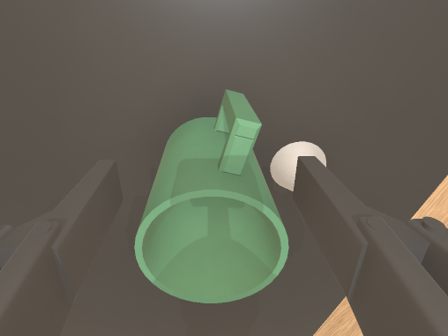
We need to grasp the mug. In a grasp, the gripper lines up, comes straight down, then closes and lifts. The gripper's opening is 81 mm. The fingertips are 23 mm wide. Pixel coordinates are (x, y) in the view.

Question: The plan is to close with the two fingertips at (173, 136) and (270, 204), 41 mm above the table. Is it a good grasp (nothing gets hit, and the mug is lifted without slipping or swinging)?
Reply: Yes
